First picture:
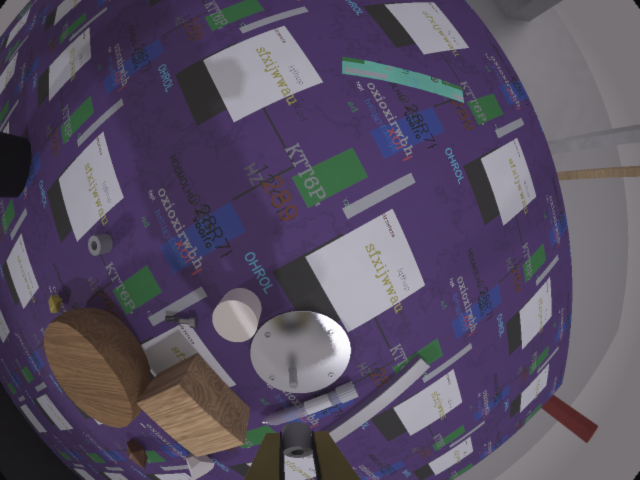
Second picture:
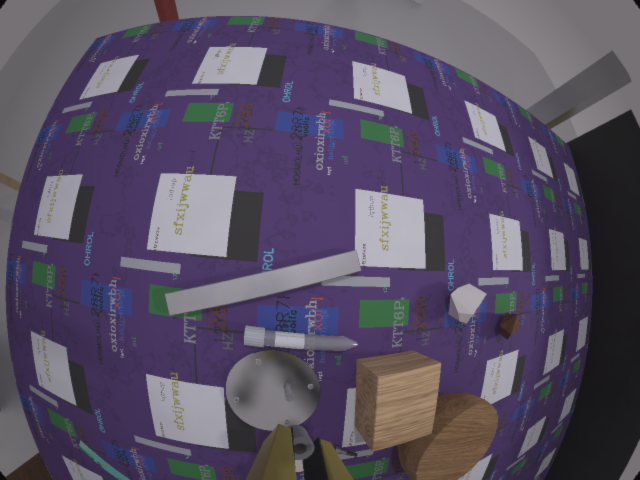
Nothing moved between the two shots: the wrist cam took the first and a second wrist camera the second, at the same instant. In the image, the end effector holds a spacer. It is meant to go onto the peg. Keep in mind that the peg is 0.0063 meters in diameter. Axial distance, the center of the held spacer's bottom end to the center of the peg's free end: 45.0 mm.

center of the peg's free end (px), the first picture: [293, 385]
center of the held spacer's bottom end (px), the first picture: [296, 428]
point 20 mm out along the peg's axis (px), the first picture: [294, 404]
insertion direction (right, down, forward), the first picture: [-0.13, -0.10, 0.99]
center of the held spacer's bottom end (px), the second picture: [293, 435]
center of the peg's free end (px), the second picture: [289, 397]
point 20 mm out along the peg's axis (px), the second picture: [292, 411]
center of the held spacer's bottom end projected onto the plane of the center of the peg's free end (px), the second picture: [287, 401]
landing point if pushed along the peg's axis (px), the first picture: [293, 381]
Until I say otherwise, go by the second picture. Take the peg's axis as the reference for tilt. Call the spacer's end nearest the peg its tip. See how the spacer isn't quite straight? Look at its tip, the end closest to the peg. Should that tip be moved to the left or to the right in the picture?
Right
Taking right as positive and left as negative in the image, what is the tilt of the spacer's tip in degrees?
-5.5°
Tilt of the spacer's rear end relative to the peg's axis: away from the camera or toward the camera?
toward
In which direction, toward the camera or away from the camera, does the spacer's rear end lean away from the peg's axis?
toward
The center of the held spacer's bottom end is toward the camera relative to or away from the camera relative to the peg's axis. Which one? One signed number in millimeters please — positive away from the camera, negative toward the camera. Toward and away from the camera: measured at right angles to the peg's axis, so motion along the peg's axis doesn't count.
2.7
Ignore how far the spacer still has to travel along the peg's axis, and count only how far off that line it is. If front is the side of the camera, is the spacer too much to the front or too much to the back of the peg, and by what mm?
Too much to the back, 2.7 mm.
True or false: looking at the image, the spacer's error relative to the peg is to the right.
False
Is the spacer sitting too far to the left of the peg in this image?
Yes
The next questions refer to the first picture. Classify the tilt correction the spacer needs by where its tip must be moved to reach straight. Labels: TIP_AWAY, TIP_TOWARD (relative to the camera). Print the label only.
TIP_AWAY
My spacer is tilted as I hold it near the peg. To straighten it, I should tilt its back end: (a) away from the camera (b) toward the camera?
b
